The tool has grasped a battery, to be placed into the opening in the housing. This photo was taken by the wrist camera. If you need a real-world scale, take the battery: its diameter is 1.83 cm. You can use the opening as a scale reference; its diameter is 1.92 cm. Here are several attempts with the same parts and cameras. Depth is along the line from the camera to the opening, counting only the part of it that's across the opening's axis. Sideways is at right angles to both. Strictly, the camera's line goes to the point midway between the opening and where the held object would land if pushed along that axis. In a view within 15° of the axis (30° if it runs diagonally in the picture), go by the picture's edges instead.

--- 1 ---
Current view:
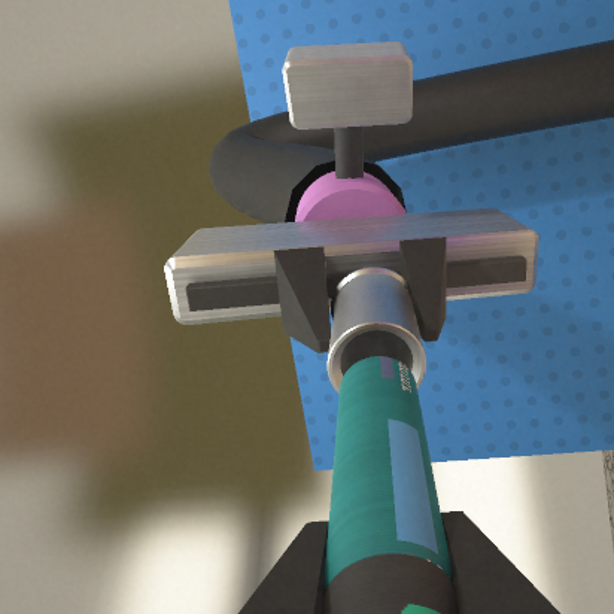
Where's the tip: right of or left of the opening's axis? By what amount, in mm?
0.0 mm

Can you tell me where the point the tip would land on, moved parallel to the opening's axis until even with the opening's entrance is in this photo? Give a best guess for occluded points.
(377, 367)

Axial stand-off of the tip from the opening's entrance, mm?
9.9 mm

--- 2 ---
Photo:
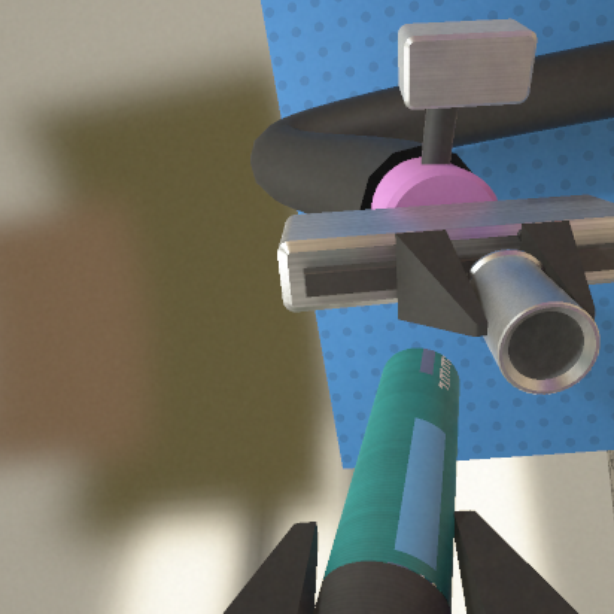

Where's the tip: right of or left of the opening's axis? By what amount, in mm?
Left, 30.9 mm

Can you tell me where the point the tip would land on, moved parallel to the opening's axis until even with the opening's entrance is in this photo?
(418, 369)

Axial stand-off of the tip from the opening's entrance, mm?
4.5 mm

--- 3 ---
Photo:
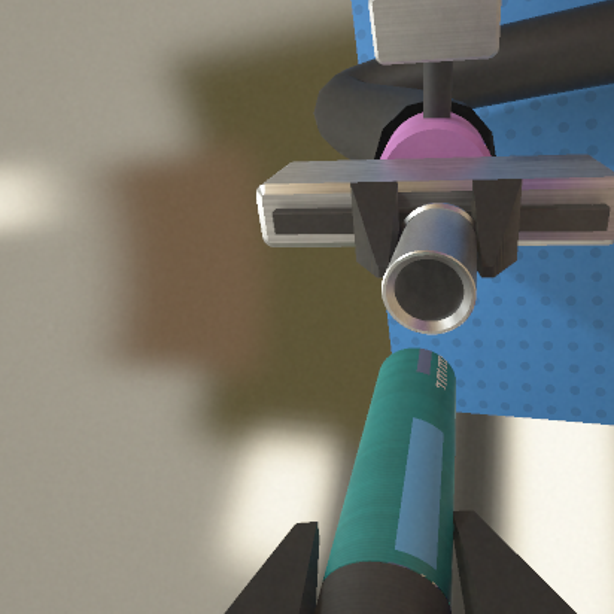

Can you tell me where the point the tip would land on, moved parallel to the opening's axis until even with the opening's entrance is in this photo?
(427, 328)

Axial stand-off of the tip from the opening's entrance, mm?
22.6 mm

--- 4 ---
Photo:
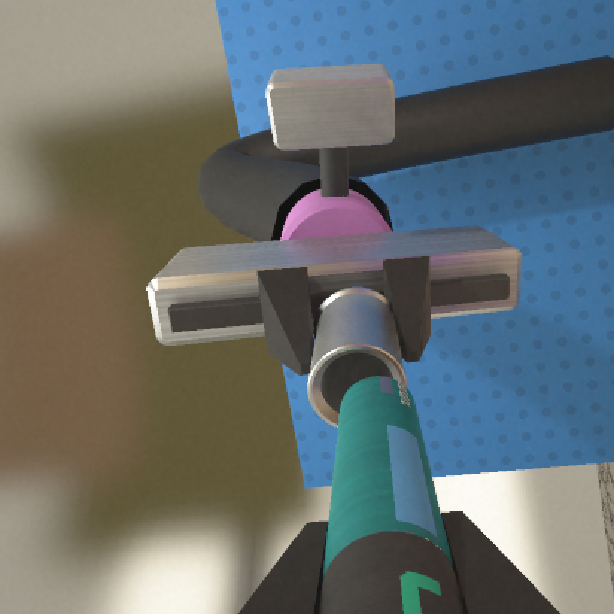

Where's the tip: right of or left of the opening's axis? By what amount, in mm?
Right, 4.8 mm

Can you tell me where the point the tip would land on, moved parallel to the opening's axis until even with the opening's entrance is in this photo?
(376, 390)

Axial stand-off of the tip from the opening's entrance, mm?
8.7 mm

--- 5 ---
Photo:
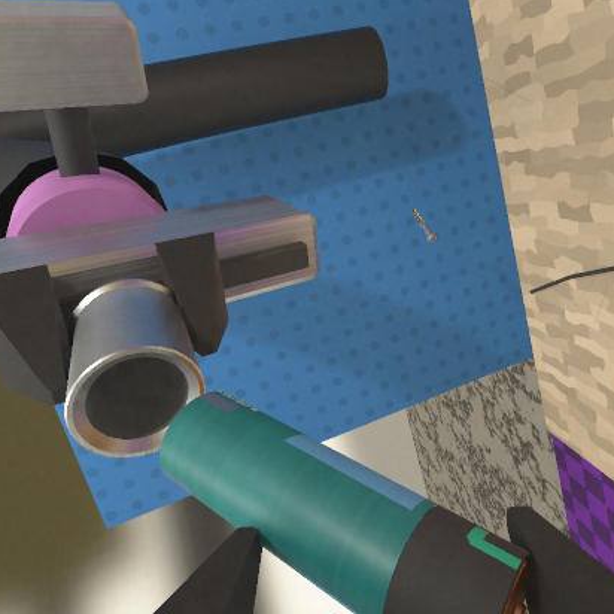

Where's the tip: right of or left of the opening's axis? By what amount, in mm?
Right, 9.7 mm

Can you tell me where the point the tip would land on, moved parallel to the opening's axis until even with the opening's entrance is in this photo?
(193, 410)

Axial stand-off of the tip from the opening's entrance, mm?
8.9 mm

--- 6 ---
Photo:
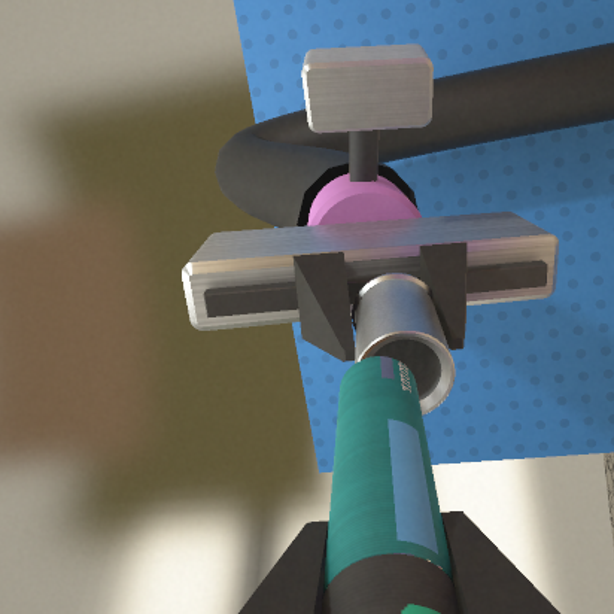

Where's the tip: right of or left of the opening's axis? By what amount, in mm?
Left, 6.9 mm

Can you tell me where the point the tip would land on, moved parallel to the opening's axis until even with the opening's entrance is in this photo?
(377, 373)

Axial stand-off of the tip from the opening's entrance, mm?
6.8 mm

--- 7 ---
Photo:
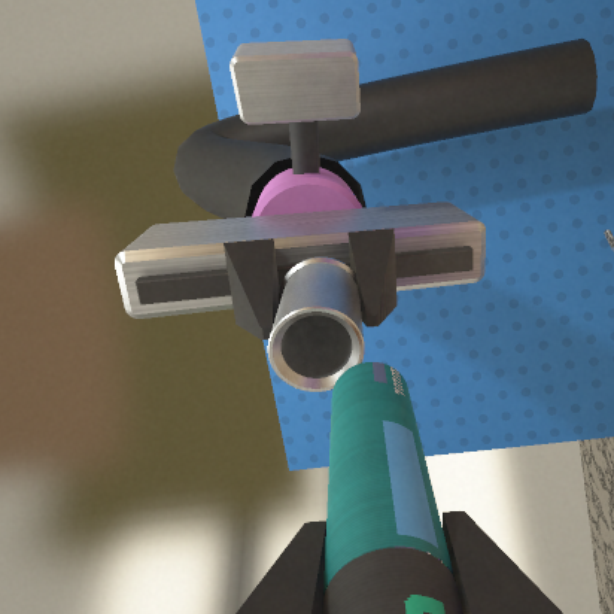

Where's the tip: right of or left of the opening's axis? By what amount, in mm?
Right, 13.5 mm

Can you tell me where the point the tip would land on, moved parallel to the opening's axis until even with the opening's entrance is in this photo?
(366, 360)

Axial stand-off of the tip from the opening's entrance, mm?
16.5 mm

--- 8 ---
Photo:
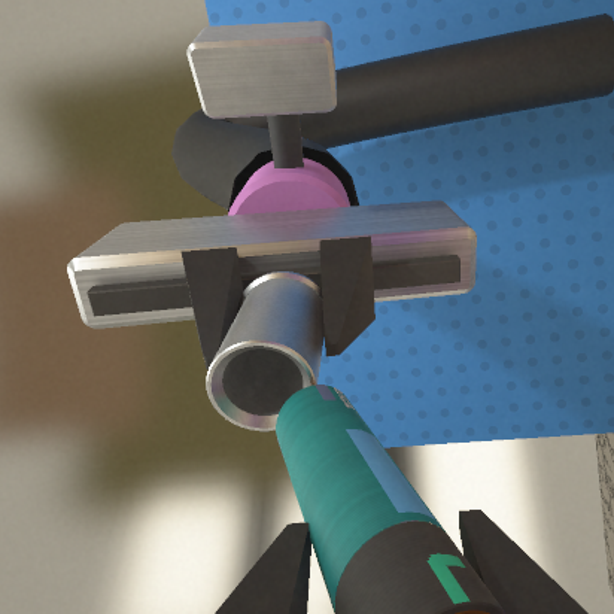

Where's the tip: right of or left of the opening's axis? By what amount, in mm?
Right, 13.9 mm

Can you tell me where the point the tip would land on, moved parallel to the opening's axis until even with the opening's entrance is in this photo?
(316, 411)

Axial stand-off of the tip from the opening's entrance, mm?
3.4 mm
